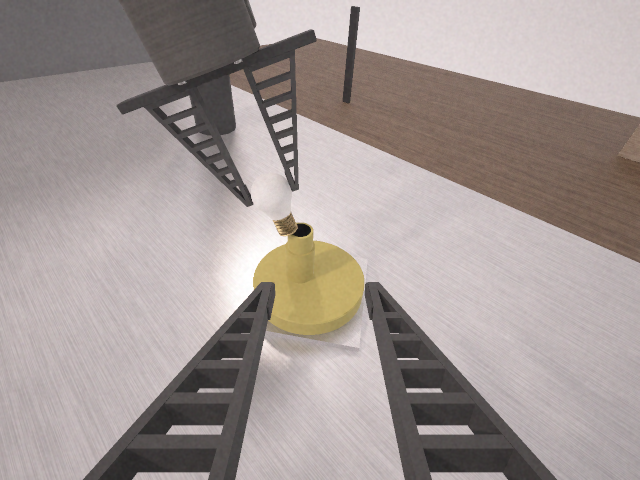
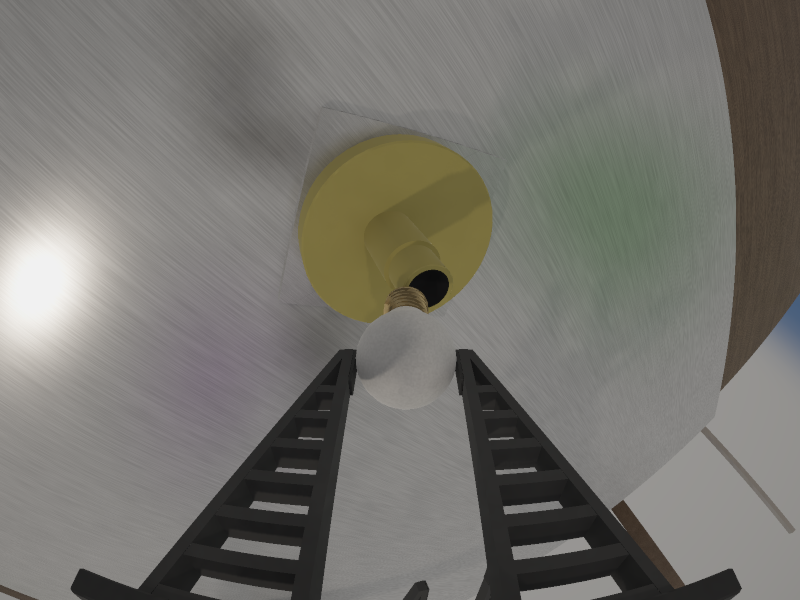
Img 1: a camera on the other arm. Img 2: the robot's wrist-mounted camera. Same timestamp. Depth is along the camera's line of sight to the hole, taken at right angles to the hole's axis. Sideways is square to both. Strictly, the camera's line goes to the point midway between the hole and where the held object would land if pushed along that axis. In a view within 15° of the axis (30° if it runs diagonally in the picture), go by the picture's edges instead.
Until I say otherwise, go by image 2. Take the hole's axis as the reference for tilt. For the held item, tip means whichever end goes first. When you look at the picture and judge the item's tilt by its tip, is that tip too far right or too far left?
The tip is too far right.
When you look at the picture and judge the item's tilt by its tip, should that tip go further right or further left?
The tip should go further left.
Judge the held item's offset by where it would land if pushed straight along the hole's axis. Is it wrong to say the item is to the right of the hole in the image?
Yes
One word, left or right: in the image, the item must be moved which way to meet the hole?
right
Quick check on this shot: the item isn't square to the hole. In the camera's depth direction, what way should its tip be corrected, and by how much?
Toward the camera, 16°
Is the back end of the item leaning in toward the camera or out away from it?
toward
